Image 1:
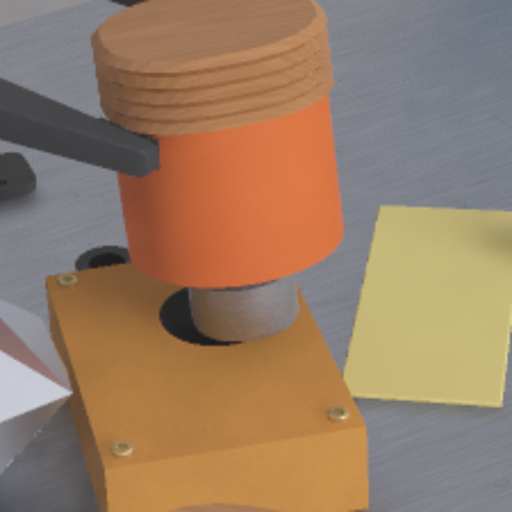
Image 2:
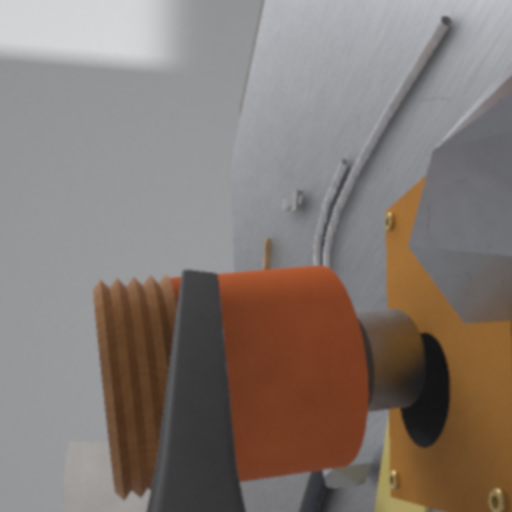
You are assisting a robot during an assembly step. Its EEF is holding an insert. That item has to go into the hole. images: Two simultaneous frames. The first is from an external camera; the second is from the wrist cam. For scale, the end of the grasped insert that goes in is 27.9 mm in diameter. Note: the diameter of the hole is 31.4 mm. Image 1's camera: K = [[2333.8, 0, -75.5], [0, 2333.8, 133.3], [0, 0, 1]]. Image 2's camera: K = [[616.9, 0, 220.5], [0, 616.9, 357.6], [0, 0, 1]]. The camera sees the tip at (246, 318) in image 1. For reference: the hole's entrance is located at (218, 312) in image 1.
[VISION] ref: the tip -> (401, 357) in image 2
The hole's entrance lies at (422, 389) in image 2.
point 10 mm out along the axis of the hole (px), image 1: (216, 281)
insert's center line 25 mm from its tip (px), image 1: (234, 231)
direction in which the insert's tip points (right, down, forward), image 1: [0.17, 0.92, 0.35]
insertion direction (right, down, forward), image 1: [0.11, 0.87, 0.48]
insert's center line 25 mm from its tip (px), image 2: (317, 367)
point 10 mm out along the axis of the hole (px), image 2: (387, 388)
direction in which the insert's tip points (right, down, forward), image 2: [0.98, -0.11, 0.18]
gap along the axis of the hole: 3 mm
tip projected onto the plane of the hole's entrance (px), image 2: (412, 357)
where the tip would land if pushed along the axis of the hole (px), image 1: (246, 328)

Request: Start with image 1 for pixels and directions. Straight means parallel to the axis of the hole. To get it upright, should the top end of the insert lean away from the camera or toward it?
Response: toward

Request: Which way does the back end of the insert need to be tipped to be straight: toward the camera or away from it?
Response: The back end needs to be tipped toward the camera.

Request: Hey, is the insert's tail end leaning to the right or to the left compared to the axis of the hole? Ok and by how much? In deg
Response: left, 4 degrees

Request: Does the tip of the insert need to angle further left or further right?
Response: Further left

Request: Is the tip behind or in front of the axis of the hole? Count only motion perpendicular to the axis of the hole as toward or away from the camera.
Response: in front

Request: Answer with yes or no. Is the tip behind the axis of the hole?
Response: no

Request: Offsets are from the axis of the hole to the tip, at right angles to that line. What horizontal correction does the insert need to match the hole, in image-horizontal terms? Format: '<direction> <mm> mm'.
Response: left 7 mm

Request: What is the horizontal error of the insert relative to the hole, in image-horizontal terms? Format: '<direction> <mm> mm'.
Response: right 7 mm

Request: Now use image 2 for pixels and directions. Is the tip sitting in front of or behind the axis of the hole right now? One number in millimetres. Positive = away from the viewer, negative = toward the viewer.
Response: 6

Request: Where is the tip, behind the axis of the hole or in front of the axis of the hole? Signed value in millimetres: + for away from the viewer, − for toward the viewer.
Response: 6
